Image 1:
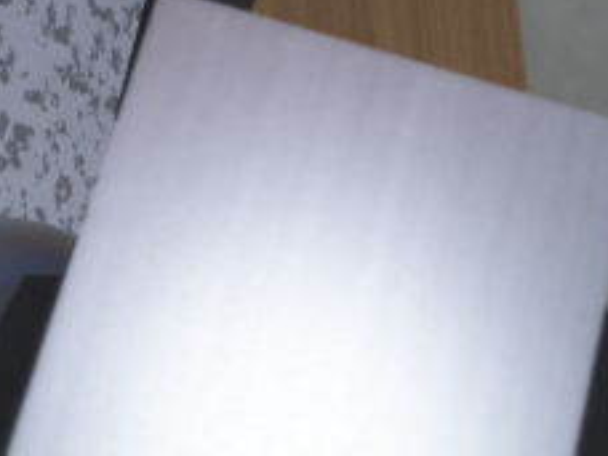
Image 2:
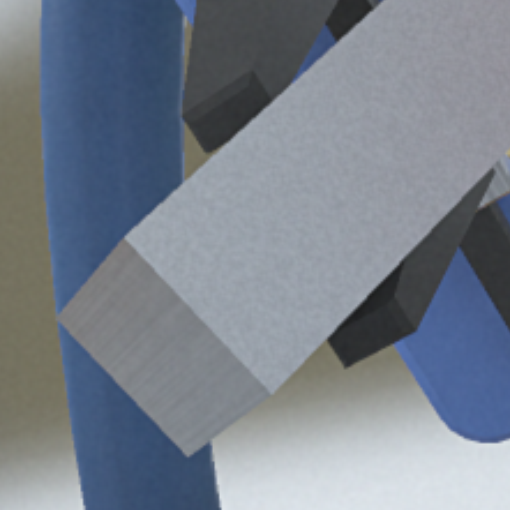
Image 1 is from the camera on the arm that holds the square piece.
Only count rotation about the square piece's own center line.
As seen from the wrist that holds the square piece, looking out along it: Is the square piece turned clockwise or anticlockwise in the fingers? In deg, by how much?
16° clockwise
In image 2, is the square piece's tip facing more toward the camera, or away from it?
toward
